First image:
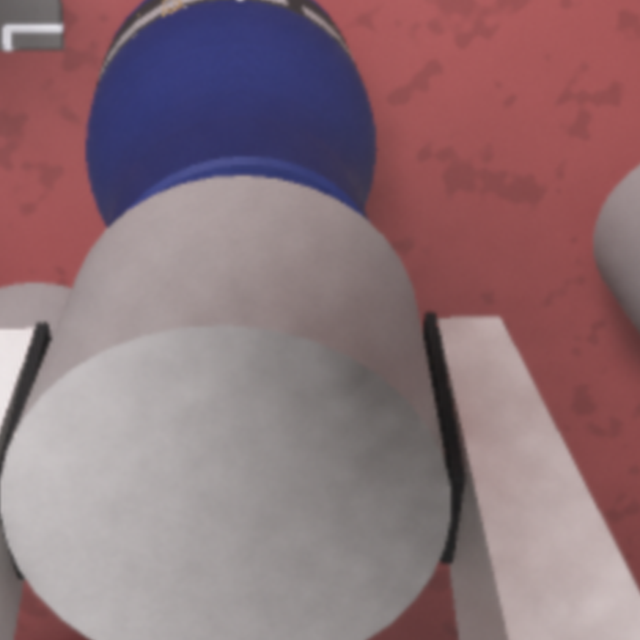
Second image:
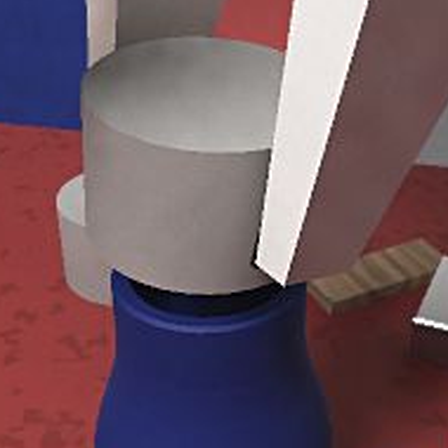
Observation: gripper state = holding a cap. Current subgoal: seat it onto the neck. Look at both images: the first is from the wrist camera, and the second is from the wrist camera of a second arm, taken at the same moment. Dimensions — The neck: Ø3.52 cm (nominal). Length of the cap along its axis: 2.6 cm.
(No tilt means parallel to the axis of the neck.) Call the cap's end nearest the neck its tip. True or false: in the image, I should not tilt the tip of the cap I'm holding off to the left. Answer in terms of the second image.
True
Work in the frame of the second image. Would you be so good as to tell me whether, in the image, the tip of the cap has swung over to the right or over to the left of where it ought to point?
It has swung 4° over to the left.
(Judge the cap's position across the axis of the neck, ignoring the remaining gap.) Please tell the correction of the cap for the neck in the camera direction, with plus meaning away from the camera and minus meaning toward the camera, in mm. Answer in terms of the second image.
+1 mm
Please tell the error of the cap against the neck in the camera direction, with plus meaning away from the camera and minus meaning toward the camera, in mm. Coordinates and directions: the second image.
-1 mm
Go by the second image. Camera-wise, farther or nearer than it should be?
Nearer
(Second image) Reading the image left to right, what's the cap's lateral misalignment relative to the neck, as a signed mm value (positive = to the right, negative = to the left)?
-1 mm
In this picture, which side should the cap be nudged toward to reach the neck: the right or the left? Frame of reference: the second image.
It should be nudged toward the right.
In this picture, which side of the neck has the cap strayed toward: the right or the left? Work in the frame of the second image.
It has strayed toward the left.
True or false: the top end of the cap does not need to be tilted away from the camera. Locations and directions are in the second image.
False
